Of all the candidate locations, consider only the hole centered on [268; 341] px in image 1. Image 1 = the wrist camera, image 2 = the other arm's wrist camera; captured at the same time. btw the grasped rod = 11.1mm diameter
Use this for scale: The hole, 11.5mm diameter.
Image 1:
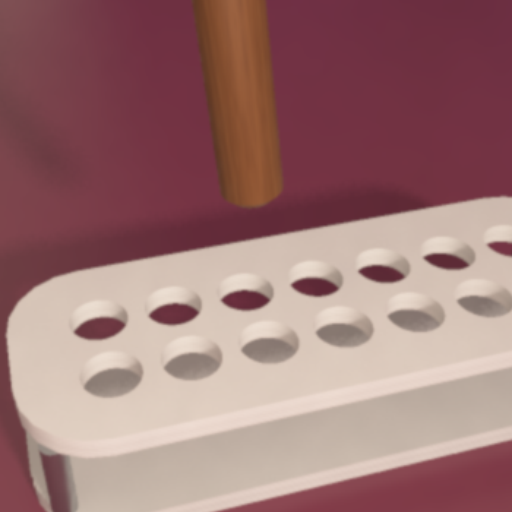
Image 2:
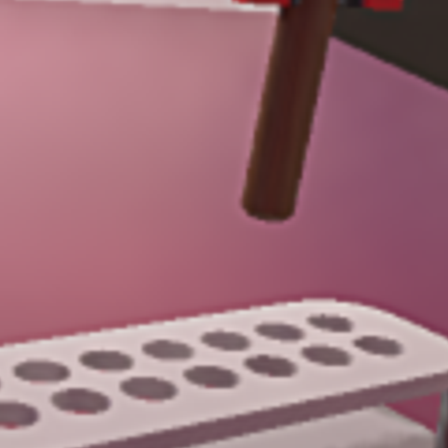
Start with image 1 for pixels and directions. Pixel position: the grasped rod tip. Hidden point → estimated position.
[252, 195]
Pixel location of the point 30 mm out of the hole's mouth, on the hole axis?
[272, 212]
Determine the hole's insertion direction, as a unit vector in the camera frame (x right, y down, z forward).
[0.02, 0.81, 0.59]
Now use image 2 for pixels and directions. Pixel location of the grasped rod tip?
[265, 217]
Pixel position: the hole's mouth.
[226, 340]
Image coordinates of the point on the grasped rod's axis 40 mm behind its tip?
[304, 23]
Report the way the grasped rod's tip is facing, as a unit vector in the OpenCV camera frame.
[-0.16, 0.97, 0.17]
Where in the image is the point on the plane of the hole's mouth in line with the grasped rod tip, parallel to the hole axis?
[252, 351]
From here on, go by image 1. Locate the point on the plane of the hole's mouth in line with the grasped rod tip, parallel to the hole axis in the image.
[250, 318]
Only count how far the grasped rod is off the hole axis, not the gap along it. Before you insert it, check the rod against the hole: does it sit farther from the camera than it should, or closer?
Farther
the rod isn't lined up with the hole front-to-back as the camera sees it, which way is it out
back, away from the camera
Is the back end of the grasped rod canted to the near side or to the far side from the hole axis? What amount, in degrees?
near side, 0.6°
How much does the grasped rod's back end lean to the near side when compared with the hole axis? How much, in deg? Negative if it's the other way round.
+0.6
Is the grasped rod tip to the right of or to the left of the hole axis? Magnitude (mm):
left, 4 mm
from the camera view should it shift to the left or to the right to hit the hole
to the right
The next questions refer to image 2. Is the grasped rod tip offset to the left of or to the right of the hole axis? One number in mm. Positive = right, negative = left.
+6
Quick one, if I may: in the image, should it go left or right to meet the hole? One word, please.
left
